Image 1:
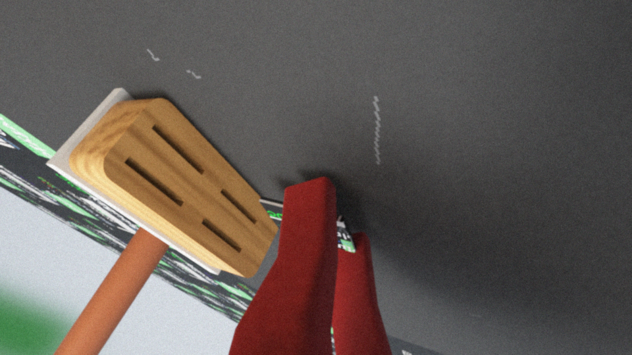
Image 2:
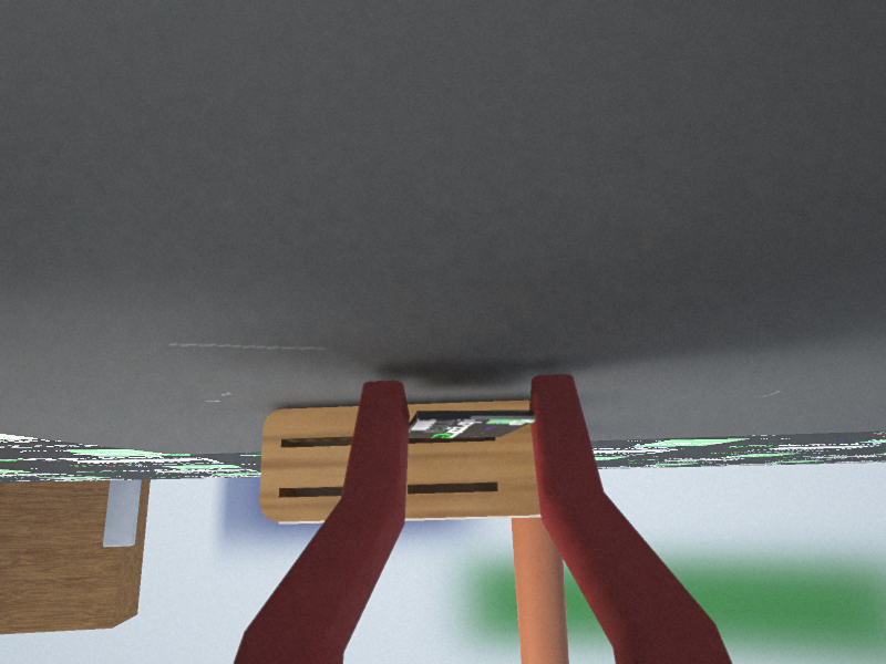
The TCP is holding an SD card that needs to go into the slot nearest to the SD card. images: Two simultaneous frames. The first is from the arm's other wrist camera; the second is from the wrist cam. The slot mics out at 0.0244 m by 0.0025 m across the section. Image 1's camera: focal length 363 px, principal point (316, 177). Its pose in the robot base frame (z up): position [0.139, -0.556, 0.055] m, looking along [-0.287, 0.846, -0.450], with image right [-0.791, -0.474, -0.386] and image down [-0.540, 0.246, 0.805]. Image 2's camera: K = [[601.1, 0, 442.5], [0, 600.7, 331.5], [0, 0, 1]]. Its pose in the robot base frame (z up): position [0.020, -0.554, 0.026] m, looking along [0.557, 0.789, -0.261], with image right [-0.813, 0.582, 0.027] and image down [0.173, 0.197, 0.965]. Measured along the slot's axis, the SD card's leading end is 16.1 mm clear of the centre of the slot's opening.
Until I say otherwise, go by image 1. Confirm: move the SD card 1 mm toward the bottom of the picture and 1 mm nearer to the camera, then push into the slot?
No. That move goes the wrong way. Swing the SD card's back end 4° toward the top of the picture and 11° nearer to the camera, pivoting on its leading end. Shift the SD card 1 mm toward the top of the picture and 1 mm nearer to the camera. Then push it straight in.
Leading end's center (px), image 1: (271, 215)
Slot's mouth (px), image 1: (240, 206)
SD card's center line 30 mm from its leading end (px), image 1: (345, 234)
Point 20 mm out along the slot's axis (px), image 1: (278, 213)
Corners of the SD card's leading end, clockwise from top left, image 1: (261, 196), (282, 227), (280, 231), (258, 201)
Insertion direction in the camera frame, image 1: [-0.82, -0.08, 0.56]
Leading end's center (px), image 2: (452, 433)
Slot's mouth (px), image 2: (451, 437)
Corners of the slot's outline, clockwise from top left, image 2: (406, 434), (495, 431), (495, 440), (406, 443)
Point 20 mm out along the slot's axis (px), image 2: (447, 430)
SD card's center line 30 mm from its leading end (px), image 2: (475, 416)
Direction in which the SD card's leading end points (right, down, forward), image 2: [-0.14, 0.27, 0.95]
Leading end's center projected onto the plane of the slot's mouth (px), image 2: (455, 439)
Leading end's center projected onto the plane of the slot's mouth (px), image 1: (241, 209)
